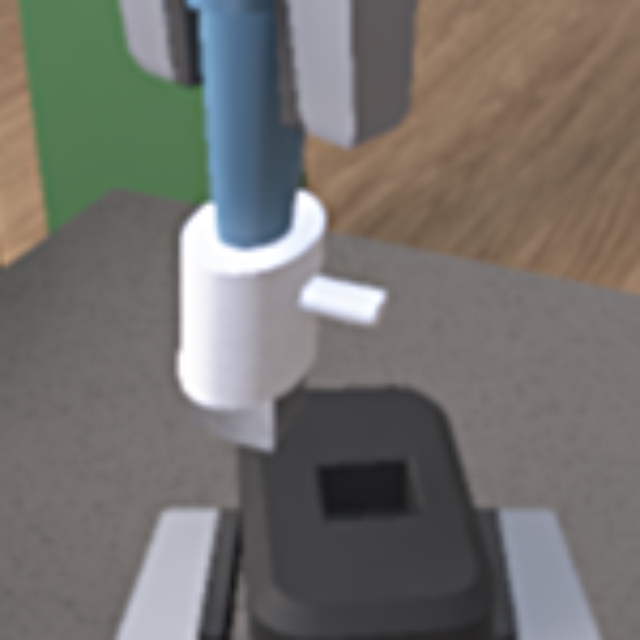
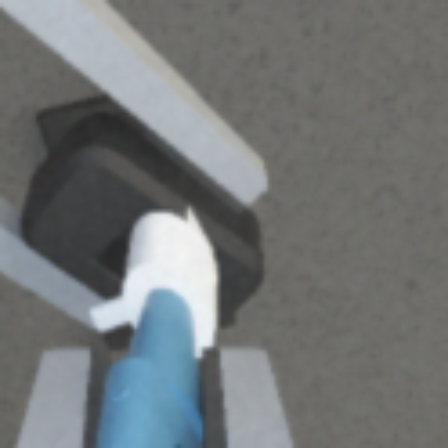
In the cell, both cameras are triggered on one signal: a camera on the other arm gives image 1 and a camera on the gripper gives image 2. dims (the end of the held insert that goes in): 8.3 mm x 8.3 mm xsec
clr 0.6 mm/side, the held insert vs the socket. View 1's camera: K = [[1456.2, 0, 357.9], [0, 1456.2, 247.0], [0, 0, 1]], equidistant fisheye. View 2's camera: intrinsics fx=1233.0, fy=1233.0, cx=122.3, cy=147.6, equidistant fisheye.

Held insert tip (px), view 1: [248, 419]
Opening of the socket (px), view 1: [368, 487]
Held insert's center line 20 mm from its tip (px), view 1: [254, 232]
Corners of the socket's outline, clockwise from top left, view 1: [317, 462], [408, 456], [422, 513], [325, 519]
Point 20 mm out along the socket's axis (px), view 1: [371, 315]
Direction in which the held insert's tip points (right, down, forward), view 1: [-0.07, 0.89, 0.46]
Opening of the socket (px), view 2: [135, 259]
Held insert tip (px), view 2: [176, 236]
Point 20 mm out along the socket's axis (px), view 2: [129, 325]
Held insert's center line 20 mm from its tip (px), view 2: [169, 311]
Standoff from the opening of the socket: 9.5 mm
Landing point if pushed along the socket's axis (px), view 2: [176, 208]
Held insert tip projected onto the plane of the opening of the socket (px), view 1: [251, 497]

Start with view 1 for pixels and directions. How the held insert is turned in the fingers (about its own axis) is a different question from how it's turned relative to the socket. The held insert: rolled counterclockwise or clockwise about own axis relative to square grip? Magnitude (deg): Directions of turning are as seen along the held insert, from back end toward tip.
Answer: 26° counterclockwise

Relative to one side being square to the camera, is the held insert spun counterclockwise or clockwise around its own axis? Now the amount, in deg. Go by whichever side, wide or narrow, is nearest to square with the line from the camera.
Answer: 22° clockwise

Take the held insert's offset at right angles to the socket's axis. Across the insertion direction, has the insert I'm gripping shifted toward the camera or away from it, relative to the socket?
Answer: It has shifted toward the camera.

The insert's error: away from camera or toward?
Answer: Toward the camera.

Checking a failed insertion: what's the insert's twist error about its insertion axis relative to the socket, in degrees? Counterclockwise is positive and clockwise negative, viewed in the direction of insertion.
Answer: -26°

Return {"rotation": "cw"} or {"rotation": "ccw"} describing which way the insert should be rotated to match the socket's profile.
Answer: {"rotation": "ccw"}

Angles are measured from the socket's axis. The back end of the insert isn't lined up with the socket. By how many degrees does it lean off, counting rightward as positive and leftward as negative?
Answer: +3°

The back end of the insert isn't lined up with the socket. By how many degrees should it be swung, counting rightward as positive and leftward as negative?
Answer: -3°

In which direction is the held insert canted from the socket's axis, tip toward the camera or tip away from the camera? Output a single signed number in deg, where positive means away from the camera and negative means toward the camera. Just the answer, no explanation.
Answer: 0

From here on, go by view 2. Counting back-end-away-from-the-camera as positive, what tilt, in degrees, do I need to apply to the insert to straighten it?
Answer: -3 degrees

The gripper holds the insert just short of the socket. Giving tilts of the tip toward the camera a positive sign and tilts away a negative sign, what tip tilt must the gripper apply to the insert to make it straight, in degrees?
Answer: -3°

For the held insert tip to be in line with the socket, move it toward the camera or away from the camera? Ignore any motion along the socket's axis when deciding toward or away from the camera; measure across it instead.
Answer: Away
